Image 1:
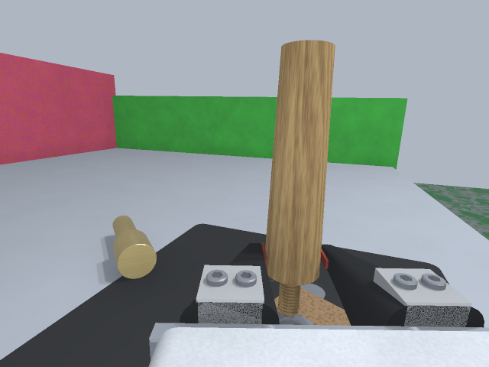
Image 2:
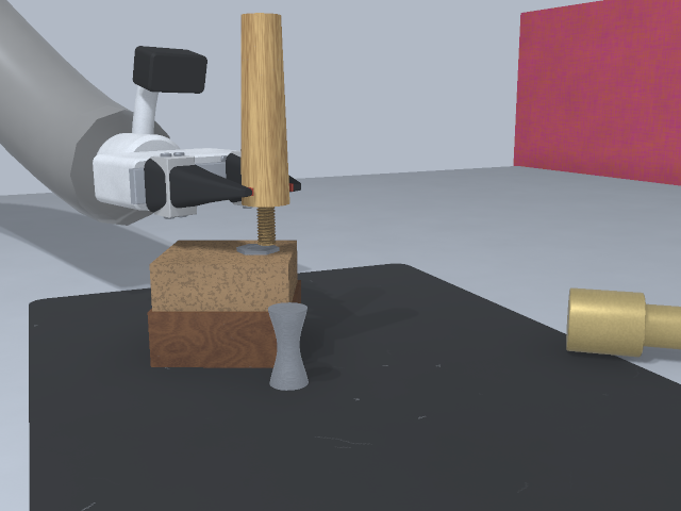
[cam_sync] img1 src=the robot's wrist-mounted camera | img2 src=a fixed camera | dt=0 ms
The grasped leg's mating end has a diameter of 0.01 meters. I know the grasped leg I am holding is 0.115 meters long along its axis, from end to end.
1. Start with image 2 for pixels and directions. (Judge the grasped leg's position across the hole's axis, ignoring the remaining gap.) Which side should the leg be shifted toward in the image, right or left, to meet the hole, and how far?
Left, 5 mm
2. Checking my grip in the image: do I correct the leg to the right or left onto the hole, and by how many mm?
Left, 5 mm
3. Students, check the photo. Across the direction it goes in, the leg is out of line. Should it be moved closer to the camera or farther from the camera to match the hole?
Farther
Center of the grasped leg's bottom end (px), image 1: x=288, y=309
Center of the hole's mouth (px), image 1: x=290, y=327
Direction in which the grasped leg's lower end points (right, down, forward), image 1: [-0.03, 0.97, 0.24]
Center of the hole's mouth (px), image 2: x=257, y=247
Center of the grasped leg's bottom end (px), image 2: x=266, y=244
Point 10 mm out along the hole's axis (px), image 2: x=257, y=228
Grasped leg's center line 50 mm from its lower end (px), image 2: x=264, y=148
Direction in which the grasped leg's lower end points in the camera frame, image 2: [0.00, 0.98, 0.21]
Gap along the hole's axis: 3 mm
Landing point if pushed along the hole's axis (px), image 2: x=266, y=249
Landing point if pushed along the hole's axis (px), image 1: x=287, y=314
